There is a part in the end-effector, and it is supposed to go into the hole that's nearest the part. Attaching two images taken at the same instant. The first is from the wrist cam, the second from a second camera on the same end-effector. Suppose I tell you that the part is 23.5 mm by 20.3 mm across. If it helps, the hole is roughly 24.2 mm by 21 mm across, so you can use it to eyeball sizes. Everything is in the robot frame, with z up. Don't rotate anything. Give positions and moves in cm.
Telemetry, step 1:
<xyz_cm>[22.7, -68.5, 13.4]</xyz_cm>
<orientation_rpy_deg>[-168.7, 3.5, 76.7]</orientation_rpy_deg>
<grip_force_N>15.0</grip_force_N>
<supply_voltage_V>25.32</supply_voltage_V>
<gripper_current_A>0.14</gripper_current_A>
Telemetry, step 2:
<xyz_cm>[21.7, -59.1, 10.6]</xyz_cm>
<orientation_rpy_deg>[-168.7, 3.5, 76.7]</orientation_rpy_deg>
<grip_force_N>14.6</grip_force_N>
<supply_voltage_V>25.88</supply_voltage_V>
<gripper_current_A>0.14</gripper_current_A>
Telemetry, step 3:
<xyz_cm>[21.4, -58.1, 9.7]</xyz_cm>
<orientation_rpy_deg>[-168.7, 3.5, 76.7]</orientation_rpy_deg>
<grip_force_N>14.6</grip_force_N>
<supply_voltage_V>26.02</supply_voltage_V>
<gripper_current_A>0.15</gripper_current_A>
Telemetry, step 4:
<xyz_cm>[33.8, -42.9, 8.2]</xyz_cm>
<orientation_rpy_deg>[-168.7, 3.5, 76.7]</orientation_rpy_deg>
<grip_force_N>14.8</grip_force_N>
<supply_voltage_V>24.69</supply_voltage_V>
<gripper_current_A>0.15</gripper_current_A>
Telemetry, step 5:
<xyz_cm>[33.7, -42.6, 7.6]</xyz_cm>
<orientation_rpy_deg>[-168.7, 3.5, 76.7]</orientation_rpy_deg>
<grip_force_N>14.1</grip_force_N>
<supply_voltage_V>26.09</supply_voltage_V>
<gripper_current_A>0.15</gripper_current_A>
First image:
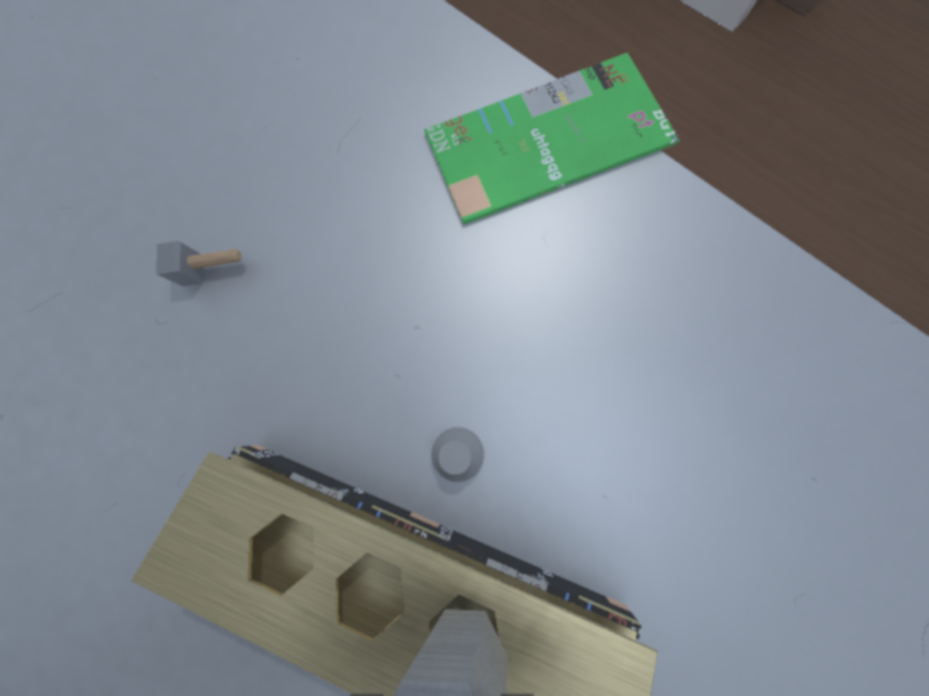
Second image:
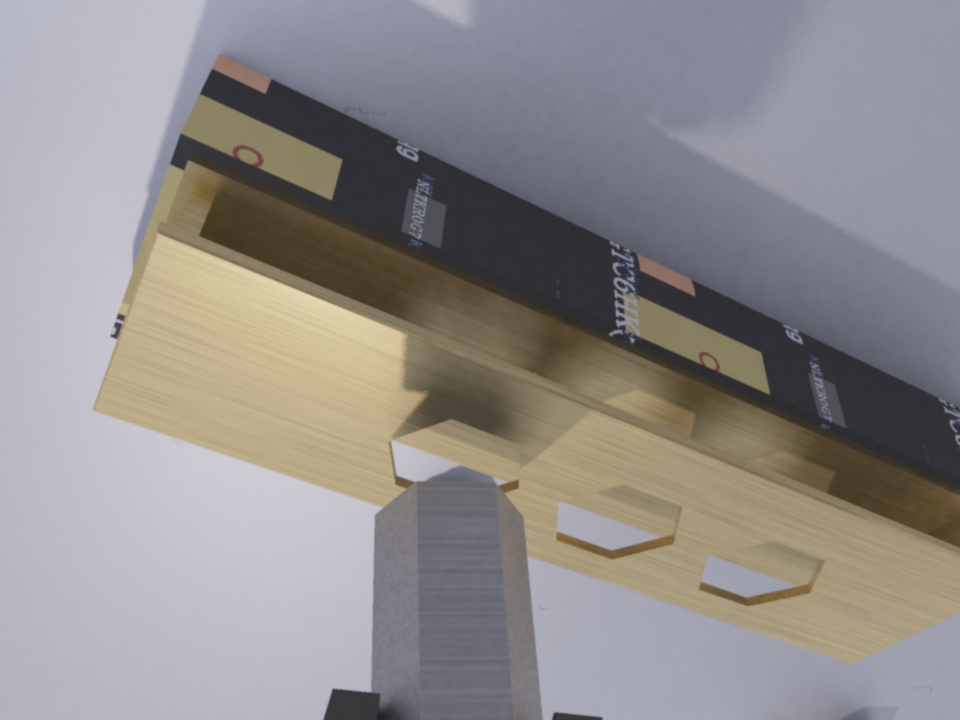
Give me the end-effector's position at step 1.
[22.7, -68.5, 13.4]
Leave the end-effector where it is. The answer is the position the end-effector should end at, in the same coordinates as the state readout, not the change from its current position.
[33.7, -42.6, 7.6]
